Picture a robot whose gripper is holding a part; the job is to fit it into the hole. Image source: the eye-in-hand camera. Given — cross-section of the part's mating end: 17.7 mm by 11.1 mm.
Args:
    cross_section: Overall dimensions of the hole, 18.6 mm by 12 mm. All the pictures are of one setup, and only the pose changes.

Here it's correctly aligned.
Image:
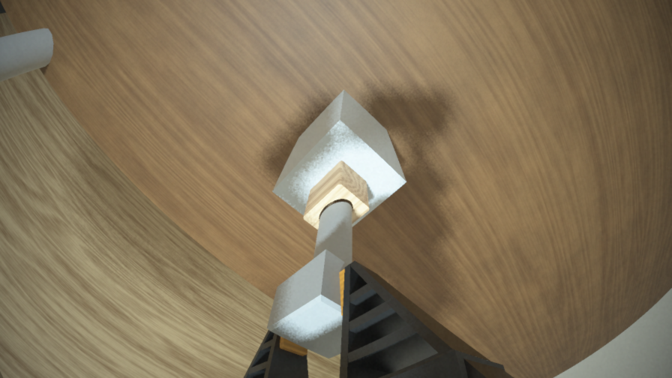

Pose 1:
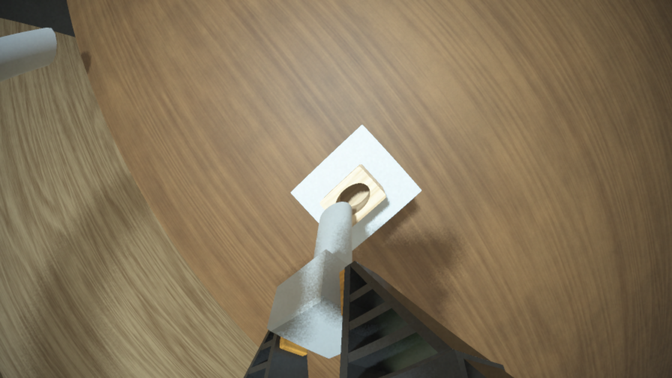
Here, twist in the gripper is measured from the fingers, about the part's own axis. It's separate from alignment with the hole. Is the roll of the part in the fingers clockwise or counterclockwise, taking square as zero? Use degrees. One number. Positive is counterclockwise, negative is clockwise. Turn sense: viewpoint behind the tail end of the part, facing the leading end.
0

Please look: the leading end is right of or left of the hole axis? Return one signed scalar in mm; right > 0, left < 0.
-7

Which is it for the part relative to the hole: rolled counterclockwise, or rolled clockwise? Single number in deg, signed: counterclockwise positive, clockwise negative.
2

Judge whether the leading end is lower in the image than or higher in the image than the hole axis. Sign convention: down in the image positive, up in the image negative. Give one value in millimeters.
6

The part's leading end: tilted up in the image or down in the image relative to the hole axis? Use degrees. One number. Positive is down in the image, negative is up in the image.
-21

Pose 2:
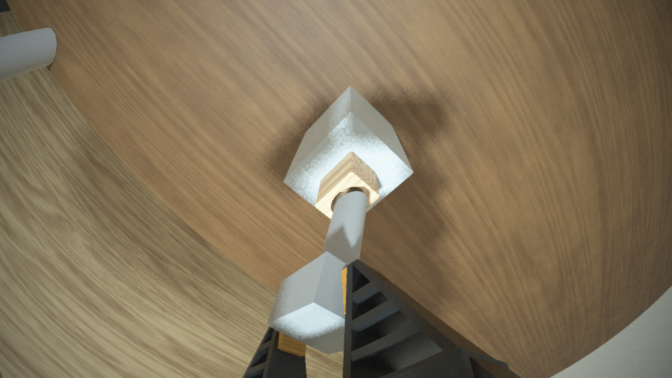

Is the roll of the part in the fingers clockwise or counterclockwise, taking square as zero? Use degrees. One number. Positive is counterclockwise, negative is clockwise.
2

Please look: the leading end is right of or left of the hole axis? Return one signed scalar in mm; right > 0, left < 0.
2

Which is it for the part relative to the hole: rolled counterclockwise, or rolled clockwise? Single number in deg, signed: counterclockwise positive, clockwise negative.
2

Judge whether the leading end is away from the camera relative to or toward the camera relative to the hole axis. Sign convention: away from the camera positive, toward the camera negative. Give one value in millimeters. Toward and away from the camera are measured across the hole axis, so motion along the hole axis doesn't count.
-4

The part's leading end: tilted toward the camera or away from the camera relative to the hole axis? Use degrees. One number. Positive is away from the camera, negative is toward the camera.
-7

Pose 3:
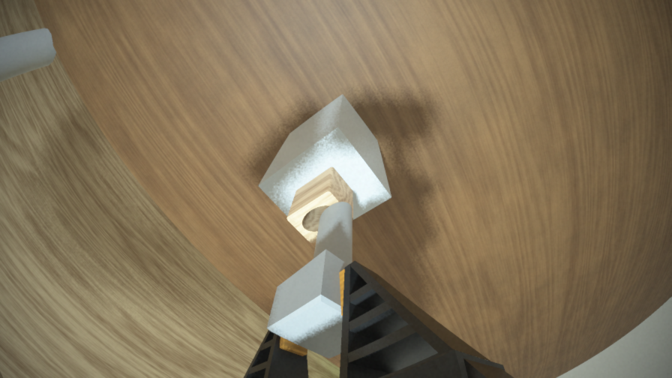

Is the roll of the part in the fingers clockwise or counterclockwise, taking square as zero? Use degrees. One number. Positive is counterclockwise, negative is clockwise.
0

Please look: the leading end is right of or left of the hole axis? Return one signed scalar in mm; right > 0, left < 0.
7

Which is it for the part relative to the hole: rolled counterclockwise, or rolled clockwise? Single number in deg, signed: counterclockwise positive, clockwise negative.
10

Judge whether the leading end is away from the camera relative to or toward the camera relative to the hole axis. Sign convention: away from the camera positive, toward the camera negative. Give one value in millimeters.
-3

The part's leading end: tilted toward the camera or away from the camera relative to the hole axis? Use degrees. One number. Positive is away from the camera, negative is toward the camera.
0

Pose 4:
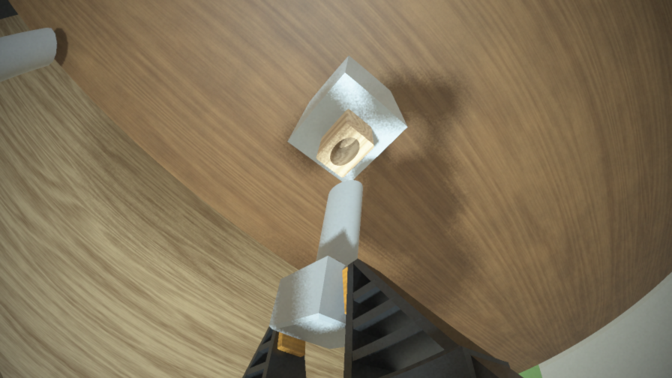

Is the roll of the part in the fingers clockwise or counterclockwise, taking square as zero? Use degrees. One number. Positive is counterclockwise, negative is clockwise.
1

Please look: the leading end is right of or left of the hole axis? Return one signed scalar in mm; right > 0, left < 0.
2

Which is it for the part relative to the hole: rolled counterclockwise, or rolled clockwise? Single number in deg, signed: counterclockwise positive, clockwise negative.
-3

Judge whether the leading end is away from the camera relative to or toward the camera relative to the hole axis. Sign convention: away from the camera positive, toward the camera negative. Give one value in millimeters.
3

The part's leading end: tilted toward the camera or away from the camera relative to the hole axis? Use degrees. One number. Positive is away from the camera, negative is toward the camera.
-11

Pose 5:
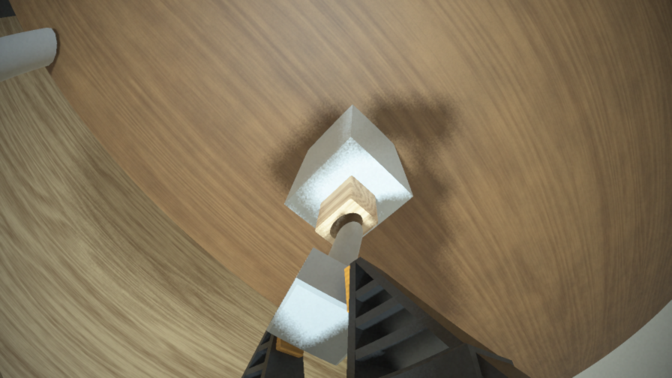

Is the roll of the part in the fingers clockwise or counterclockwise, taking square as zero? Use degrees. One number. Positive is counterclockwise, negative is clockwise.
17

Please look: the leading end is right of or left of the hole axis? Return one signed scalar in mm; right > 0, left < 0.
2

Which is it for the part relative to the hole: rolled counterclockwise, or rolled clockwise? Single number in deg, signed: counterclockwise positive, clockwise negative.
17

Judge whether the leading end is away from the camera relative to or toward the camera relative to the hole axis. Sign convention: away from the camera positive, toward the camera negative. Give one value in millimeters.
2

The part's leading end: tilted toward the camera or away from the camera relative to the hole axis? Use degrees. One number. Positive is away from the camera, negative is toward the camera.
11

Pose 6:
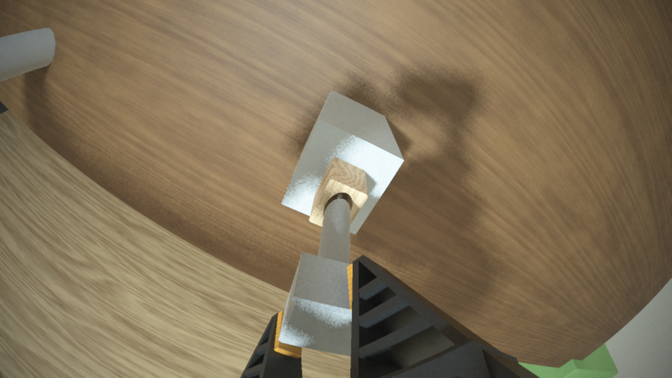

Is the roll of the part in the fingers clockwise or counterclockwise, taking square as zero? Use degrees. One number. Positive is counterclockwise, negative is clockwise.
25

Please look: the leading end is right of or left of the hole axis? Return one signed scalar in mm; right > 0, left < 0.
0

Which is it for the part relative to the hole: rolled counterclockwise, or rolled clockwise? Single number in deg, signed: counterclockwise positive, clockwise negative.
8

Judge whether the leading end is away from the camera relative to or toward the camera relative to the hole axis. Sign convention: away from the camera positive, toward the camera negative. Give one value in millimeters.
0

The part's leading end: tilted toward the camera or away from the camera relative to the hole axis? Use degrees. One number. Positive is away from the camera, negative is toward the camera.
0

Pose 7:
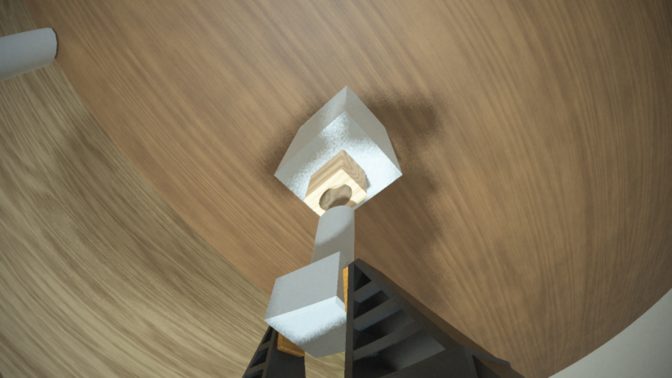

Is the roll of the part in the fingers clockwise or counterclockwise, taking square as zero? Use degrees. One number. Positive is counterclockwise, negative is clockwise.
-14

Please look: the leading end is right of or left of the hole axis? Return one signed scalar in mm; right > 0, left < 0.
1

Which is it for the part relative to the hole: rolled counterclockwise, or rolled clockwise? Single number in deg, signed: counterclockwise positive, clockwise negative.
-9

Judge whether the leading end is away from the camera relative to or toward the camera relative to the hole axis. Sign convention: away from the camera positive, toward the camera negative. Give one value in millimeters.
3

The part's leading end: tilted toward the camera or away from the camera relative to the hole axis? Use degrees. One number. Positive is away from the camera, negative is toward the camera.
1
